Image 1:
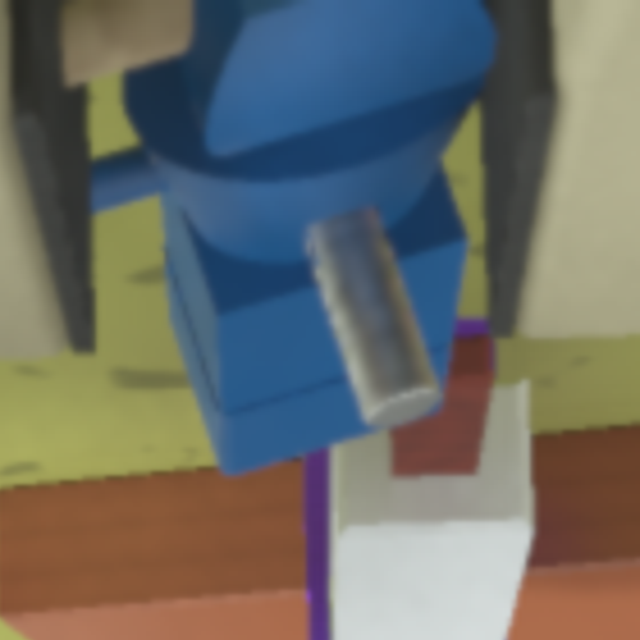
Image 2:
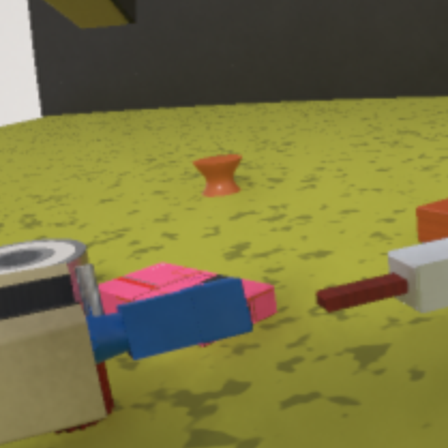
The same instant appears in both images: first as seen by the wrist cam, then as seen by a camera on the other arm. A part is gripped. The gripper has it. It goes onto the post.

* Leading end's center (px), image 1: [305, 361]
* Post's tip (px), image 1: [444, 358]
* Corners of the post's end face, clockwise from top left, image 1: [404, 342], [484, 339], [485, 375], [405, 377]
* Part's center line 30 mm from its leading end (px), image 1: [314, 77]
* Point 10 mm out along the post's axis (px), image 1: [452, 294]
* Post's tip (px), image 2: [320, 302]
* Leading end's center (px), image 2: [239, 303]
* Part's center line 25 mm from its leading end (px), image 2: [97, 338]
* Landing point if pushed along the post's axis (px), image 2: [334, 282]
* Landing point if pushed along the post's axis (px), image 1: [308, 469]
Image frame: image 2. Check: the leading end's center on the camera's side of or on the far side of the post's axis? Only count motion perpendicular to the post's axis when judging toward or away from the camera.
Camera's side
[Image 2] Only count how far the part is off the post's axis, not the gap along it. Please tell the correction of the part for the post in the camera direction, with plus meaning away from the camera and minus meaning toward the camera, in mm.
+10 mm
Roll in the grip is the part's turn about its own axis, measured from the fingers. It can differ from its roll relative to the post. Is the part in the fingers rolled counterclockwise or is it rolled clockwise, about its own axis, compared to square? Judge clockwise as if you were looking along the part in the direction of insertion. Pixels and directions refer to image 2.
Counterclockwise
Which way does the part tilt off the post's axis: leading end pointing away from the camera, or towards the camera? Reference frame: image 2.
Towards
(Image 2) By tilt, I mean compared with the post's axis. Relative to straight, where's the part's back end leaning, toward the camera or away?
It's leaning away from the camera.
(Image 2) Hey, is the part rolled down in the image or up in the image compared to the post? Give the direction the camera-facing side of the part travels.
Up
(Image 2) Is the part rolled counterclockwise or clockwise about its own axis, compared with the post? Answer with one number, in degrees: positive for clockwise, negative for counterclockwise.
-16.1
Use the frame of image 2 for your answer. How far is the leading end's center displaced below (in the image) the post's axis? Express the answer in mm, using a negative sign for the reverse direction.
-3
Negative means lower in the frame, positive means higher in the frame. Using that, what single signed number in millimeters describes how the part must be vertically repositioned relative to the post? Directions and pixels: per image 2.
-3 mm
